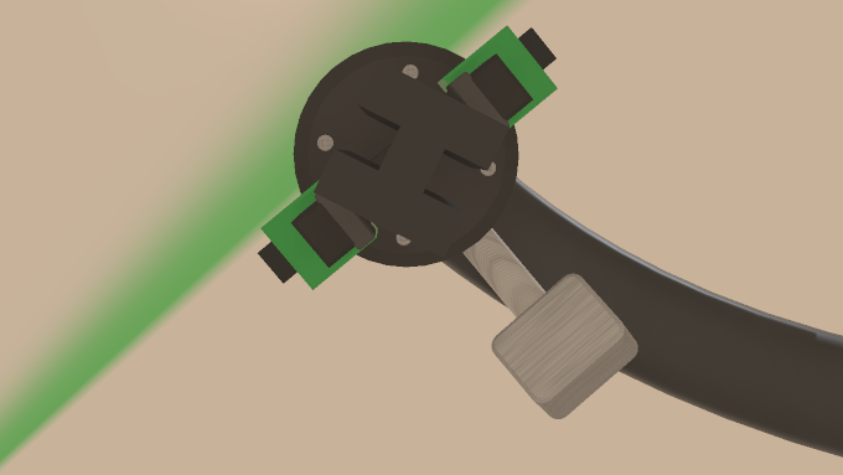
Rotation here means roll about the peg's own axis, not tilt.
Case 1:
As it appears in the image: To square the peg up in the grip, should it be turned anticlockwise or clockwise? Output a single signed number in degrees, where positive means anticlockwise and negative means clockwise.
-24

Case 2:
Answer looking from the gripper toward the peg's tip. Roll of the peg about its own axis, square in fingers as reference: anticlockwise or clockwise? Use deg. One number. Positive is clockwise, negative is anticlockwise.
24
